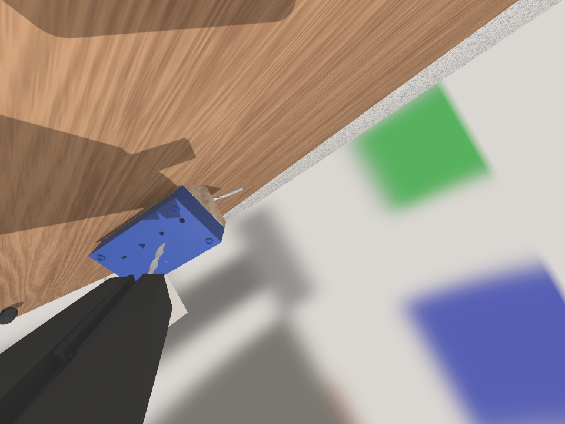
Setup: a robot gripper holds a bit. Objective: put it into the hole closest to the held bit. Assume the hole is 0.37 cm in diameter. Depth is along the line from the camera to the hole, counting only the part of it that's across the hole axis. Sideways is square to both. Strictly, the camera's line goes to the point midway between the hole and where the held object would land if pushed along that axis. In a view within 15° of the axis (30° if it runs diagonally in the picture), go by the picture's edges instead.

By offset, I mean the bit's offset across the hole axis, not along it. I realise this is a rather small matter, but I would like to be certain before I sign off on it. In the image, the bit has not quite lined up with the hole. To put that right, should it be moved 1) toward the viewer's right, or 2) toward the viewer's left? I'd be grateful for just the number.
1
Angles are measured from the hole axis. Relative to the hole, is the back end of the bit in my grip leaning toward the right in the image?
Yes
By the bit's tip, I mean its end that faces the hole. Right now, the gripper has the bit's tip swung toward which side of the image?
Left
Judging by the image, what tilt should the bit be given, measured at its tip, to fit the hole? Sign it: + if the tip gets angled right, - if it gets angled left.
3.6°
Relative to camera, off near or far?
Near
